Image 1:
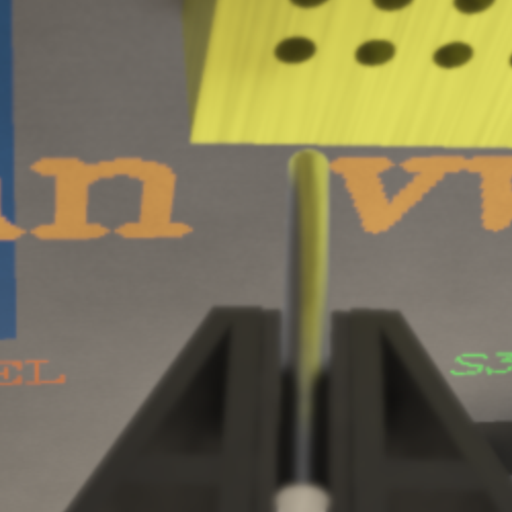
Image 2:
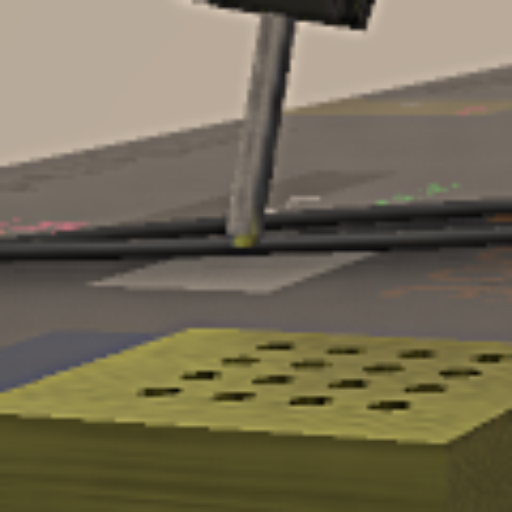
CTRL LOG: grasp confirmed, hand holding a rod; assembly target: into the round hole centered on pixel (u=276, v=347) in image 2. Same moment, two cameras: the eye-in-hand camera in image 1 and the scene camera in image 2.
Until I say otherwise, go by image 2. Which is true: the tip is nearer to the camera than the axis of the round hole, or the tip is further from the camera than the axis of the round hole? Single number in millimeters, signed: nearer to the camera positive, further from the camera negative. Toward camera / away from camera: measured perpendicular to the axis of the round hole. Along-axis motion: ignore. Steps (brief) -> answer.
Image 2: tip at [242, 247], round hole at [276, 347]
Image 1: tip at [309, 156], round hole at [295, 50]
Let g be the gap along the axis, d the offset away from image 2's camera, and s the offset to the right in image 2
s ≈ -3.4 mm
In image 2 it looks 11.3 mm out along the axis: 0.98 g + 0.18 d = 11.3
In image 1 it looks -0.2 mm across the axis (right is positive): -0.98 d - 0.22 s = -0.2
Solving: g = 11.4 mm, d = 1.0 mm
Answer: -1.0

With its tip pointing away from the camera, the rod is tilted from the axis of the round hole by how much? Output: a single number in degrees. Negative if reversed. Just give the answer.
-4
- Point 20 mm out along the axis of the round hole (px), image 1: [318, 207]
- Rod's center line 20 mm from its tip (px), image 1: [306, 310]
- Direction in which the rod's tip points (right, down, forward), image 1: [0.01, -0.62, 0.78]
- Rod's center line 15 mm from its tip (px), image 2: [263, 115]
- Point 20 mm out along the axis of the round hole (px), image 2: [269, 170]
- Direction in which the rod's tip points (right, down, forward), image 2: [-0.16, 0.98, 0.08]
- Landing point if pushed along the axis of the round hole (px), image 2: [246, 346]
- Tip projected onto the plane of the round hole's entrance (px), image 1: [296, 71]
